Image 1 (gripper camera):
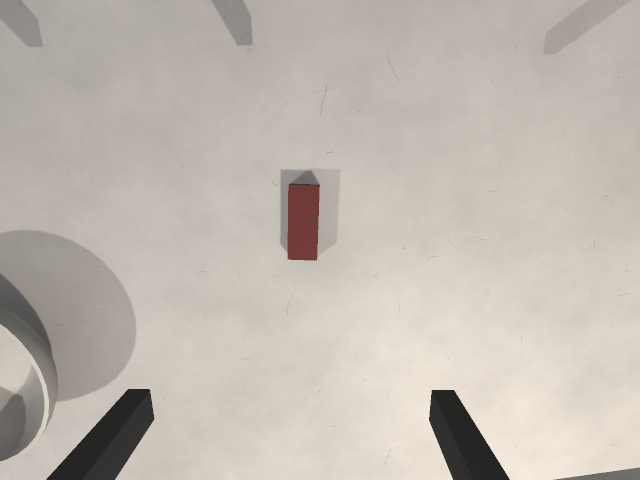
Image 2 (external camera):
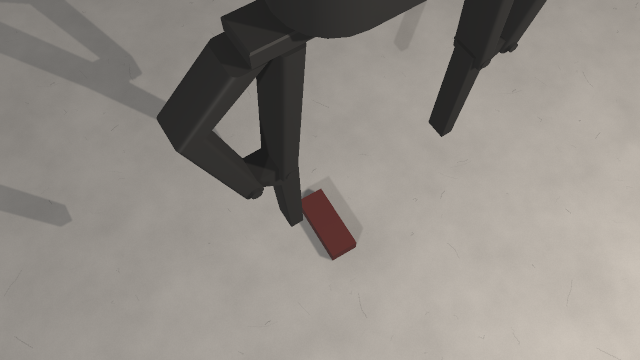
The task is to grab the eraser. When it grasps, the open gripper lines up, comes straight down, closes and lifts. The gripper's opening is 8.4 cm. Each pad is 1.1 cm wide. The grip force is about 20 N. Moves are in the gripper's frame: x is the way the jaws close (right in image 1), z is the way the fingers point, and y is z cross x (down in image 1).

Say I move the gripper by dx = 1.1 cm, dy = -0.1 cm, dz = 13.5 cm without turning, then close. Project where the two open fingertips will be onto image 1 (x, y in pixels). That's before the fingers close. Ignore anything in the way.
[264, 263] and [385, 263]

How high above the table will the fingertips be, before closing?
0.8 cm

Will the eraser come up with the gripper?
No.
